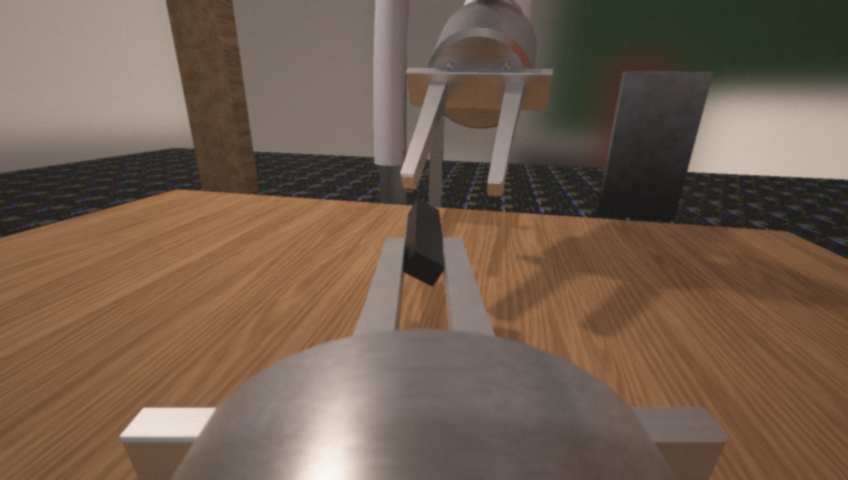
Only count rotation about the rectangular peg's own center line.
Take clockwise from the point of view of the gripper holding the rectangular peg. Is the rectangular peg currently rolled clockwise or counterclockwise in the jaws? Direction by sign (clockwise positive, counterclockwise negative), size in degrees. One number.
+29.7
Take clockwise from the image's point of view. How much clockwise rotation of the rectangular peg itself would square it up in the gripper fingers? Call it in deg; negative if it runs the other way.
-29.7
